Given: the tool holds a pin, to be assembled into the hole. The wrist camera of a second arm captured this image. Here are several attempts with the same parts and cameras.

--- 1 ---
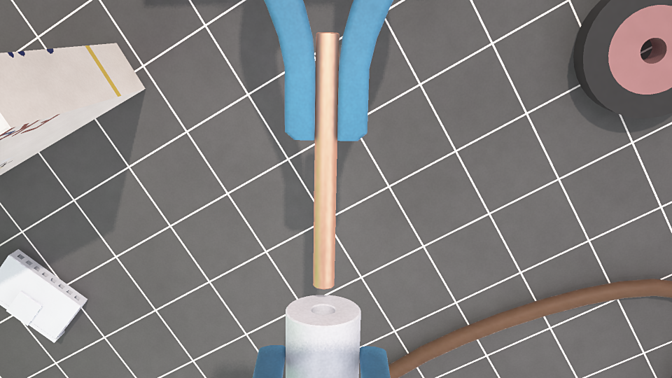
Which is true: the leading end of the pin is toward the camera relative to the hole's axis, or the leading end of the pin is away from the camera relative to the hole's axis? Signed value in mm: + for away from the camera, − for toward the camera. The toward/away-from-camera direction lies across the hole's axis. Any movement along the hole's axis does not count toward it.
0.0

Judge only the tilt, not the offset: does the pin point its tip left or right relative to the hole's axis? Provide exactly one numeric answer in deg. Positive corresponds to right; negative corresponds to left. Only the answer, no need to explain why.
0
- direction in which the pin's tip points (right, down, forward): [-0.02, 0.97, 0.22]
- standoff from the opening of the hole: 7.0 mm

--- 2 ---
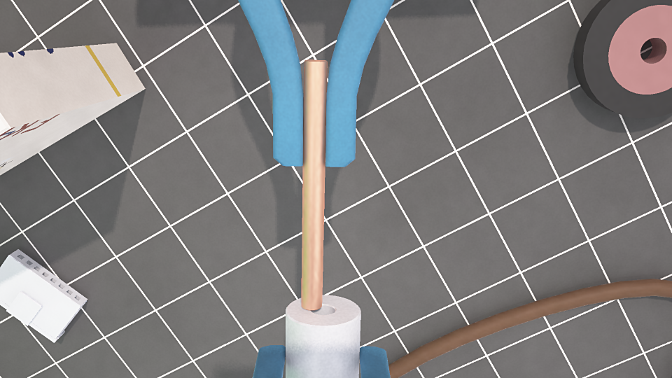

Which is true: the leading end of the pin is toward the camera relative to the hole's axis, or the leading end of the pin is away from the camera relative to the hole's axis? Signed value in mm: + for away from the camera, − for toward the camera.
1.1

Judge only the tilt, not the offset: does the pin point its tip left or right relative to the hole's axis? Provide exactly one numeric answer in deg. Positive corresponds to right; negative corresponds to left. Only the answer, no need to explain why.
0
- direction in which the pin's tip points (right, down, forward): [-0.03, 0.97, 0.26]
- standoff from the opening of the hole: 0.4 mm

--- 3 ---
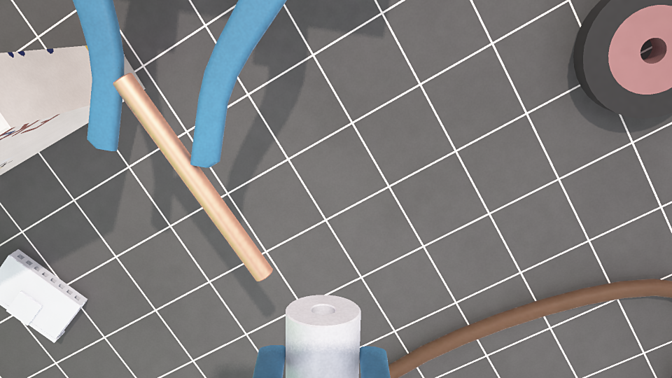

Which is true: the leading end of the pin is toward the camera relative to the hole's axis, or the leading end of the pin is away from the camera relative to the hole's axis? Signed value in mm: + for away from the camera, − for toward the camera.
10.8

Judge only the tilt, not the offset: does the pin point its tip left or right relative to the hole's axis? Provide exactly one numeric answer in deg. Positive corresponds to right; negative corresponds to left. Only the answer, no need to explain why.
34
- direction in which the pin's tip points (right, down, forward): [0.53, 0.81, 0.24]
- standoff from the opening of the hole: 5.9 mm

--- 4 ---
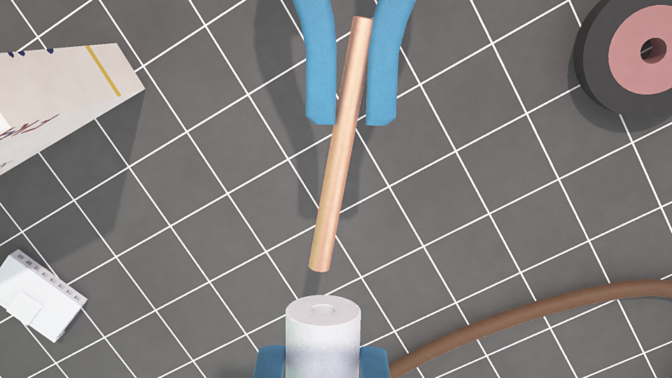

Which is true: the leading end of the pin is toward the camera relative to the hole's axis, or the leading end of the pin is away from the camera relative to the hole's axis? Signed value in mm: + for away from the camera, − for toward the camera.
1.2

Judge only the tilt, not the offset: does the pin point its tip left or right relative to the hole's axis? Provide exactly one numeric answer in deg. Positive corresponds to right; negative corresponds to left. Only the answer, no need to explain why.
-9
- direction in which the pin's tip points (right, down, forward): [-0.18, 0.96, 0.23]
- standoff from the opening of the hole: 11.6 mm

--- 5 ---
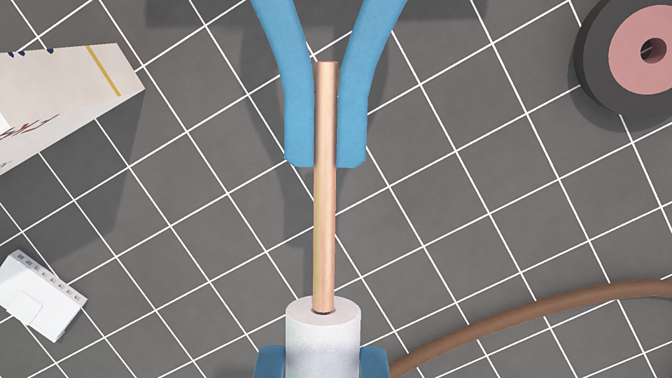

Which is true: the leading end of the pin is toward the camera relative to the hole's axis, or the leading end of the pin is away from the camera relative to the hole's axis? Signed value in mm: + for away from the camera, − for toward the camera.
-0.1

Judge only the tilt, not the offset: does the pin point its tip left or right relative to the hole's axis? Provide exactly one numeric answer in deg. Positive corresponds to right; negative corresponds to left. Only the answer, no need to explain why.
0
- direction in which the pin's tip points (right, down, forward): [-0.02, 0.97, 0.22]
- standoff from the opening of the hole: 0.2 mm

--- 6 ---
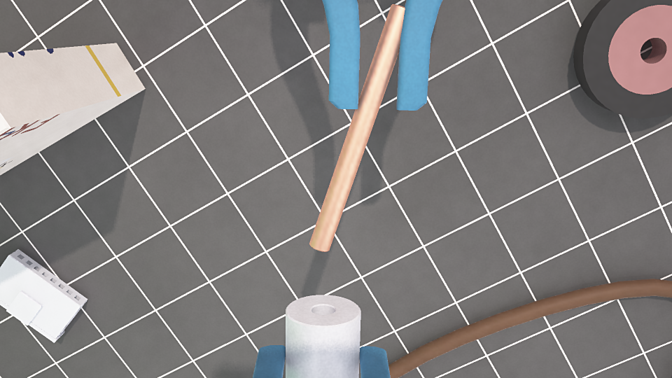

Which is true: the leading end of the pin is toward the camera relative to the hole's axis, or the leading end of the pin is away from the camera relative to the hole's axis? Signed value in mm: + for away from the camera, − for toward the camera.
3.5

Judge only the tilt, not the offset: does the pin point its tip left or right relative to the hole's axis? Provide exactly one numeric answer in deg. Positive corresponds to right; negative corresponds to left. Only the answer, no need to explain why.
-18
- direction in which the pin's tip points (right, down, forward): [-0.32, 0.92, 0.21]
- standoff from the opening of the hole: 16.8 mm

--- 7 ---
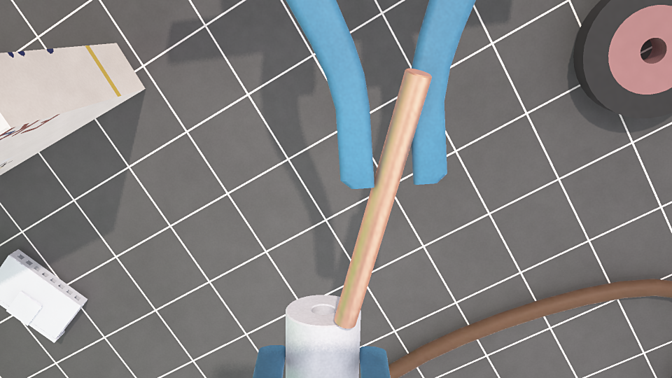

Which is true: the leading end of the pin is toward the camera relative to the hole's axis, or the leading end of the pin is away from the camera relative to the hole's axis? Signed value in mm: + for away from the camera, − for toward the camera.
-9.5

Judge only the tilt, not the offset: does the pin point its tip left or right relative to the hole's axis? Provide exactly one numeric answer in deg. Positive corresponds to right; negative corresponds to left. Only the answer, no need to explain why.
-12
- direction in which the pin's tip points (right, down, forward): [-0.23, 0.88, 0.42]
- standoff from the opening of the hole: 0.9 mm

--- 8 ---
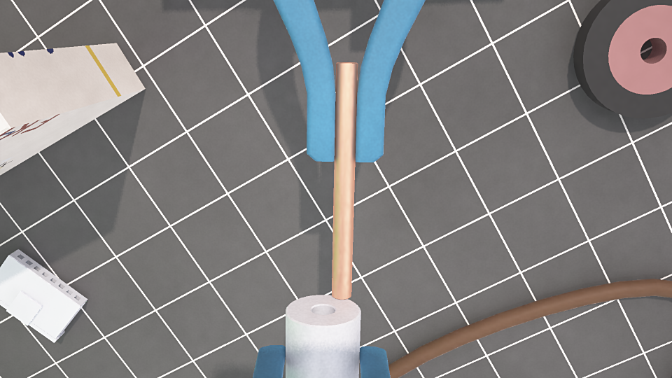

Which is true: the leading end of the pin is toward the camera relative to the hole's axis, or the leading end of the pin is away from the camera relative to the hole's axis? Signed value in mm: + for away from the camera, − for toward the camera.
9.1

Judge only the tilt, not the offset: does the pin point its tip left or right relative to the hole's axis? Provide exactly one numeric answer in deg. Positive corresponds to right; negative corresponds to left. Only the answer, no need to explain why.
0
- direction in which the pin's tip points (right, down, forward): [-0.02, 0.97, 0.22]
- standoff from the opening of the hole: 0.1 mm
